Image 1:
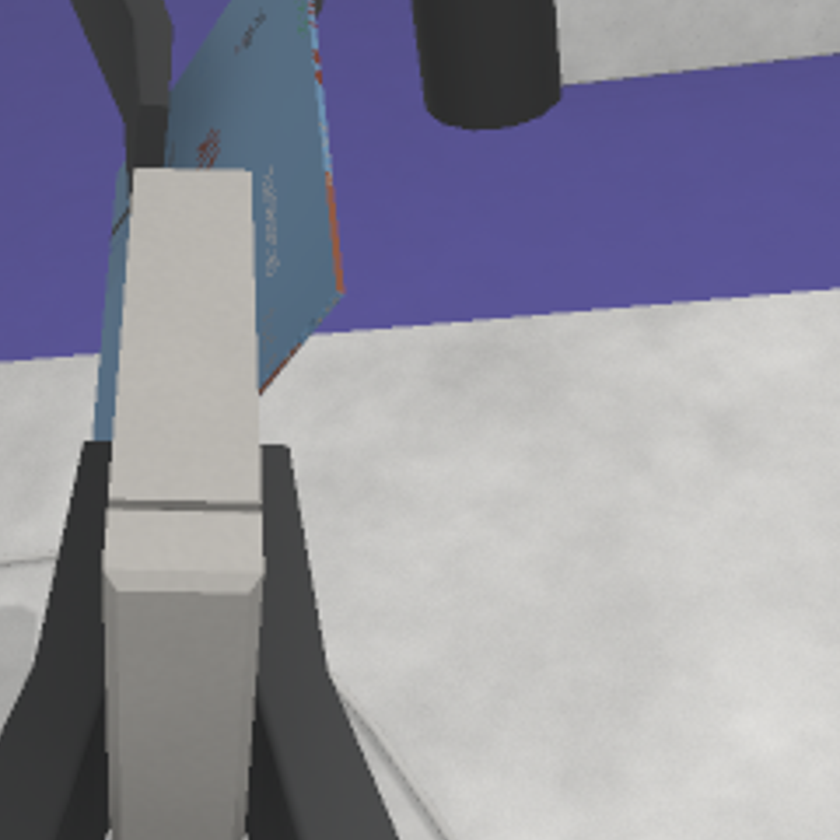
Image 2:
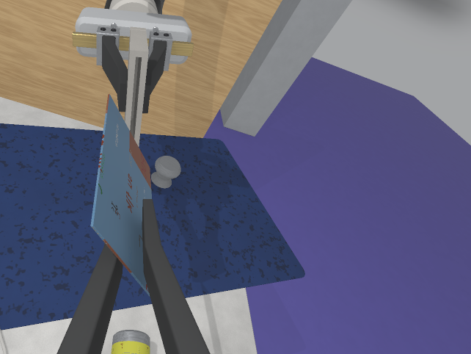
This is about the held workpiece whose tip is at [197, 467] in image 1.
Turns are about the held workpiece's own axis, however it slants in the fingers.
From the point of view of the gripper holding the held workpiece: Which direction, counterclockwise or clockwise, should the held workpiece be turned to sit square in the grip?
clockwise
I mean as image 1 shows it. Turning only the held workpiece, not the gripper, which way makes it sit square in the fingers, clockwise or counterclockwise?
counterclockwise
